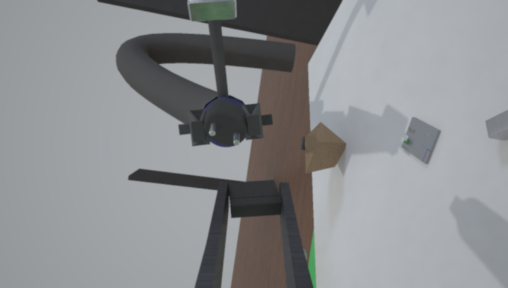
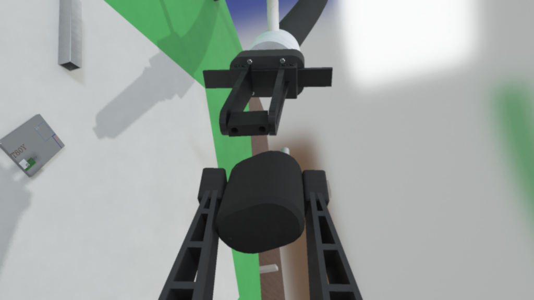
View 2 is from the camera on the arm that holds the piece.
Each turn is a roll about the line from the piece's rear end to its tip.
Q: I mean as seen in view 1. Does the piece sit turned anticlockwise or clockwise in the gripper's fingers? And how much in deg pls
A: Clockwise, 28 deg
